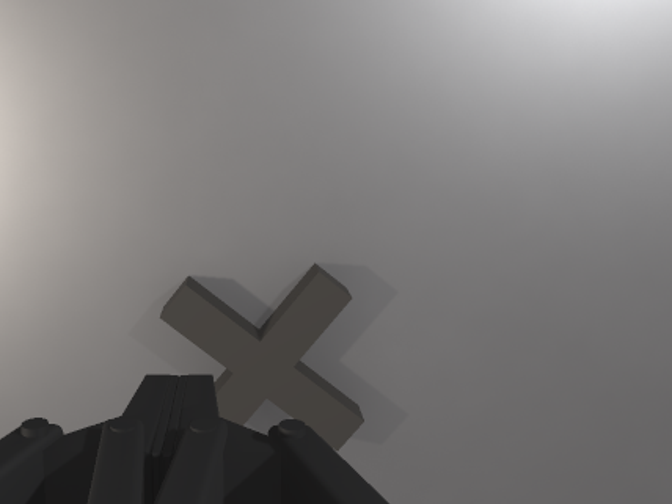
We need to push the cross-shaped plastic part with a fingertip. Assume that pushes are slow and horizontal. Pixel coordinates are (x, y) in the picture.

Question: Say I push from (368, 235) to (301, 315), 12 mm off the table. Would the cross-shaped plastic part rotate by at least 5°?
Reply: No
